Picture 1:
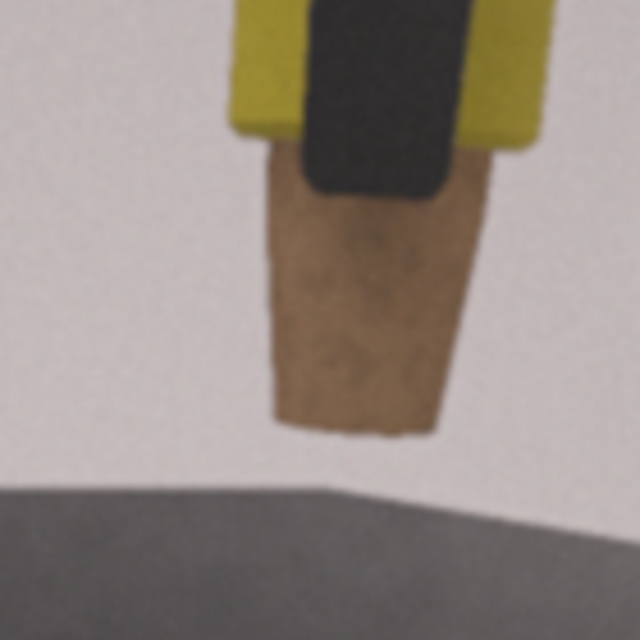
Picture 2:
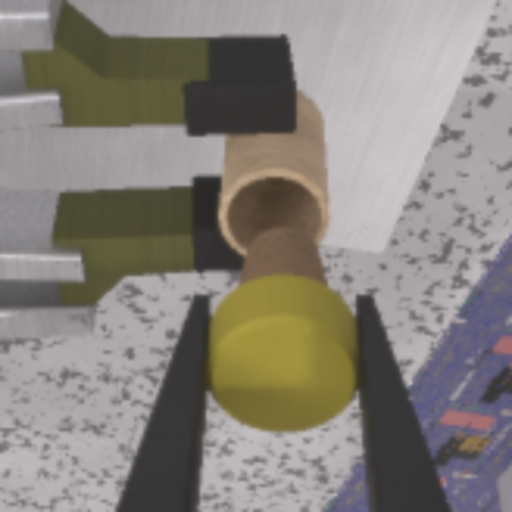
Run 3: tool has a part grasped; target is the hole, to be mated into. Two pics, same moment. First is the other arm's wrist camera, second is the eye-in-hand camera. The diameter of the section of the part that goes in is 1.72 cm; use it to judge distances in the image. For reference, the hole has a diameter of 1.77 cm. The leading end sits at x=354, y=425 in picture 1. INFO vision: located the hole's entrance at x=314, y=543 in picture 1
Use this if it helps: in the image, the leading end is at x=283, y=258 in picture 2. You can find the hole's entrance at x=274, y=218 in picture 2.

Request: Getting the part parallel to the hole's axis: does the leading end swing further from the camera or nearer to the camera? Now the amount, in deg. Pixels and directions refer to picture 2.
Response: 0 degrees
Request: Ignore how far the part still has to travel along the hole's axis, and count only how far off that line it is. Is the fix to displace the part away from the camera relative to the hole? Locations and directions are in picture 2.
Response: No
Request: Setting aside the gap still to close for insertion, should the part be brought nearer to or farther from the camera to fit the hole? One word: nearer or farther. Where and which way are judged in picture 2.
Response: nearer
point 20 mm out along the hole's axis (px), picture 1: x=335, y=292
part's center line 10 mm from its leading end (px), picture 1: x=366, y=298
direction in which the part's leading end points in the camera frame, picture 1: [-0.05, 0.96, 0.29]
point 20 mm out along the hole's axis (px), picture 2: x=273, y=280
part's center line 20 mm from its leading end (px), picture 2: x=283, y=325
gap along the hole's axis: 9.6 mm
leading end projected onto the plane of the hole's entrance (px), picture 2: x=283, y=229
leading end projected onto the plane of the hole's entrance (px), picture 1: x=343, y=541
